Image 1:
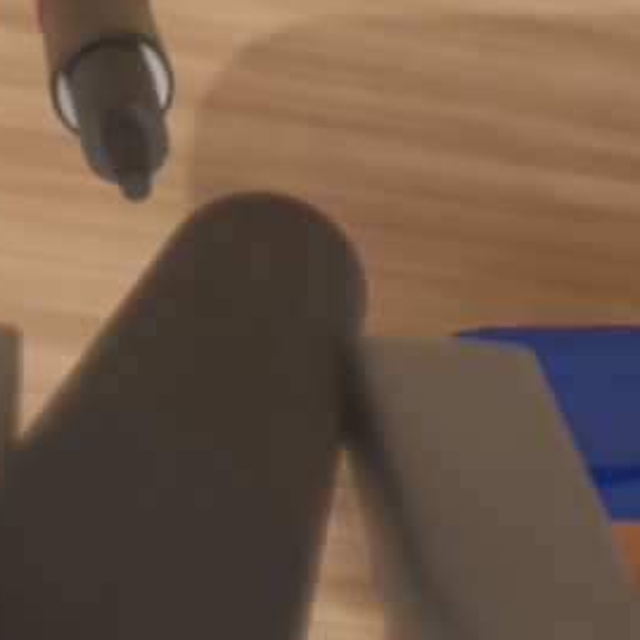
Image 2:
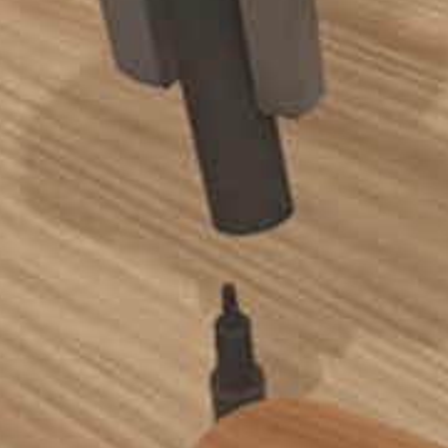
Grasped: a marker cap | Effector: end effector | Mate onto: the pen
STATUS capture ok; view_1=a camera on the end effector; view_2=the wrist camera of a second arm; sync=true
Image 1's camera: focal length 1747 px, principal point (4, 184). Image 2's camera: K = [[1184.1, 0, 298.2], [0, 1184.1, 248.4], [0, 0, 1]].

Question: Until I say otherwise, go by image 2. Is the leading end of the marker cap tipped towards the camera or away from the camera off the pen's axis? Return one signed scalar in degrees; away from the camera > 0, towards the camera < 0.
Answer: -17
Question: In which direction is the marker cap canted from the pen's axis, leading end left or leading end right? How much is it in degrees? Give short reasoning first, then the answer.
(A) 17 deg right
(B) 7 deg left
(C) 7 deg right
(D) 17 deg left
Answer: Leading end at (253, 217)
20 mm back along its center line: (224, 81)
If it were straight, that would be at (245, 99)
The difference has a component of 19.2 px left
At about 7.74 px/mm, that's 19.2 / 7.74 = 2.5 mm
Its tail end leans asin(2.5 / 20) = 7° that way, so its leading end points right
Answer: C
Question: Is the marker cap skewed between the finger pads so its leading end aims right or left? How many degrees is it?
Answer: right, 11 deg
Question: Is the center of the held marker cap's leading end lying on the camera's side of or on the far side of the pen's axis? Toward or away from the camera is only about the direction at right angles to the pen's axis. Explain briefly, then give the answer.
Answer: Image 2: leading end at (253, 217), pen at (228, 286)
Image 1: leading end at (259, 294), pen at (136, 188)
Let g be the gap along the axis, d the offset away from image 2's camera, and s the offset to the right in image 2
s ≈ 4.4 mm
In image 2 it looks 9.2 mm out along the axis: 0.72 g + 0.69 d - 0.01 s = 9.2
In image 1 it looks 7.2 mm out along the axis: 0.37 g - 0.88 d - 0.29 s = 7.2
Solving: g = 15.7 mm, d = -3.0 mm
Answer: camera's side
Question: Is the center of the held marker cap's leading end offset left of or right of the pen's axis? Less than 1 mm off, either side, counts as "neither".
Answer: right
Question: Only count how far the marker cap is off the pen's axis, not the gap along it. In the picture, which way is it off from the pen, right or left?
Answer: right
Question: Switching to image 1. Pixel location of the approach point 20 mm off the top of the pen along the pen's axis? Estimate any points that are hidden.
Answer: (170, 327)
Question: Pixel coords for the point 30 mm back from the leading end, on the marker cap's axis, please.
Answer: (177, 482)
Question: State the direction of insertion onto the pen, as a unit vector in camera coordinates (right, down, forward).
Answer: [-0.02, -0.36, 0.93]
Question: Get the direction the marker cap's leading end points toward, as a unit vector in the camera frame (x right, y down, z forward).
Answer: [0.24, -0.18, 0.95]
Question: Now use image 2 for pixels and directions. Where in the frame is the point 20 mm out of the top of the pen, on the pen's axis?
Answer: (218, 182)
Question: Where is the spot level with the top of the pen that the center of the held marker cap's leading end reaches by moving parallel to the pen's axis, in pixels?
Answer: (259, 298)
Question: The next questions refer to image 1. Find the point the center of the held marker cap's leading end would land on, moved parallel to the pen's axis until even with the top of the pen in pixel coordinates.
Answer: (221, 189)
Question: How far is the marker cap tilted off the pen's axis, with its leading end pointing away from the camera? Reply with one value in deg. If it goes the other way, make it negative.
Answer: 15
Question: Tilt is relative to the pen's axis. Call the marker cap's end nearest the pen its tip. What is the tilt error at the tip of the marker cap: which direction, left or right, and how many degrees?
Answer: Right, 11°
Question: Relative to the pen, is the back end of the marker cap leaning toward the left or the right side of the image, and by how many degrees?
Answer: Toward the left side, 11 degrees
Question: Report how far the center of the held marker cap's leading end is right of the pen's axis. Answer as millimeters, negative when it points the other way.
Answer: 5.0
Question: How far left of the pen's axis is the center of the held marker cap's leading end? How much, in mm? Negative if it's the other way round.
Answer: -5.0
